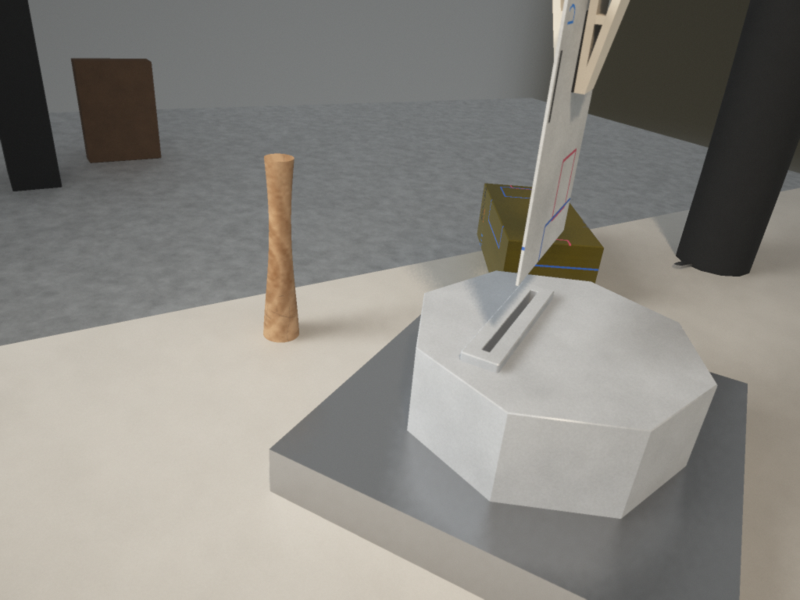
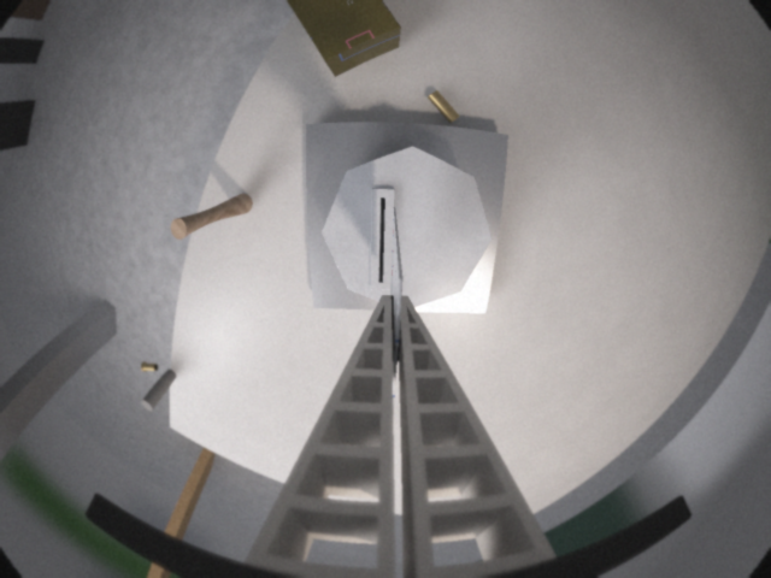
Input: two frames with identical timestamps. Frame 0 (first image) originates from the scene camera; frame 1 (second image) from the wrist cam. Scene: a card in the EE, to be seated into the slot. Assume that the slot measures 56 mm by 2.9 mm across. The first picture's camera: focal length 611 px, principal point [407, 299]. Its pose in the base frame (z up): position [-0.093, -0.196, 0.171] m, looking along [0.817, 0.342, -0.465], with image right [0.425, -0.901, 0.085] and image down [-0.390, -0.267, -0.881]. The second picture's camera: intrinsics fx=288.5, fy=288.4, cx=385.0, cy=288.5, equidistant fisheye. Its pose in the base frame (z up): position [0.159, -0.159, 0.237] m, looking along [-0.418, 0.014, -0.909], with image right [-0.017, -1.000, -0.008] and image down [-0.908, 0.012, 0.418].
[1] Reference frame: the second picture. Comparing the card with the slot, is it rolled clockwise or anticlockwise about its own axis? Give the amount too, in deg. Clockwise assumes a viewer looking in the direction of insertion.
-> 0°
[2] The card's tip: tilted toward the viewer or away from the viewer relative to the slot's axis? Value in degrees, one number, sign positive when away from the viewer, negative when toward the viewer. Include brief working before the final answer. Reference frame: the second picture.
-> If it were straight, the card would be seen about 18° from end-on
It's seen about 21° from end-on
Its tail end leans 21 - 18 = 3° away from the viewer, so its tip points toward the viewer
=> -3
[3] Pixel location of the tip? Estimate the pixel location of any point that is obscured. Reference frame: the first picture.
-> [541, 255]
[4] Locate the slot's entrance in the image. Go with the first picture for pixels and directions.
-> [512, 317]
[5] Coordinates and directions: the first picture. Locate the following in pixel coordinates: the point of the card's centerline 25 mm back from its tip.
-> [554, 188]
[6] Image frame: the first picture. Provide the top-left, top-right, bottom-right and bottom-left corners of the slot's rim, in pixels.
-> [531, 289], [537, 291], [489, 352], [481, 349]
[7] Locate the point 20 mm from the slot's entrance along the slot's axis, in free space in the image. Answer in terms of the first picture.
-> [521, 270]
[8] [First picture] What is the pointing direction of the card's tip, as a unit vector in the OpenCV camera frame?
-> [-0.06, 0.86, 0.50]
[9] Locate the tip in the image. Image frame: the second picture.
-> [392, 255]
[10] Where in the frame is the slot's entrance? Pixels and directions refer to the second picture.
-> [382, 241]
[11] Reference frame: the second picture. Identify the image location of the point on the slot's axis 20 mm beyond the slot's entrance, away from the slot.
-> [381, 251]
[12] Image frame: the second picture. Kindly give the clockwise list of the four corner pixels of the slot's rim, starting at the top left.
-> [380, 197], [385, 197], [383, 282], [378, 282]
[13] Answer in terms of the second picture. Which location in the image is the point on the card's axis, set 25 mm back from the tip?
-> [393, 274]
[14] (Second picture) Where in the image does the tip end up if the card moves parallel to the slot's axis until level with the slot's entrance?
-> [391, 242]
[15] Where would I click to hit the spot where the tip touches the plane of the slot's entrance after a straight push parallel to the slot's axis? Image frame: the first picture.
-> [528, 322]
